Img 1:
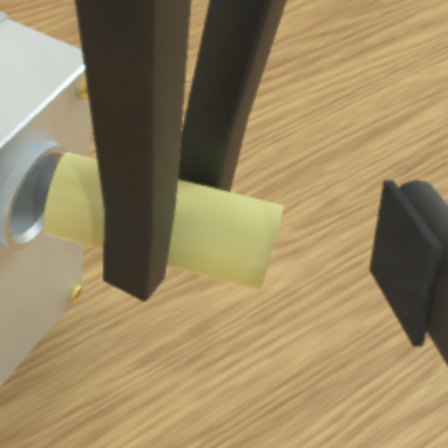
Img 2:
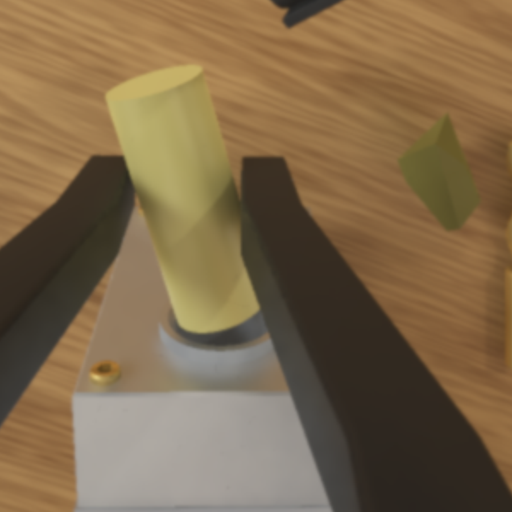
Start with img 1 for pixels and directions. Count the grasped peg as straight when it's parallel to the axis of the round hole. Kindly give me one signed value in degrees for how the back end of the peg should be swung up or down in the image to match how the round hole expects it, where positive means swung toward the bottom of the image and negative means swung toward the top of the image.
+12°
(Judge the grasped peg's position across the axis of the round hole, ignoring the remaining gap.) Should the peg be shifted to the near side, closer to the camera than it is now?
No
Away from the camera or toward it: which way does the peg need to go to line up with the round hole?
away
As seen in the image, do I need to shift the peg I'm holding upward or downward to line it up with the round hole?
downward
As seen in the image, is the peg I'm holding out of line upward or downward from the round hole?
upward
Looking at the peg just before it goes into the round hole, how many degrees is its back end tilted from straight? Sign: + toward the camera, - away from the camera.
-10°
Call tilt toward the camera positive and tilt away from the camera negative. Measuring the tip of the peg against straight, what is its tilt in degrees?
+10°
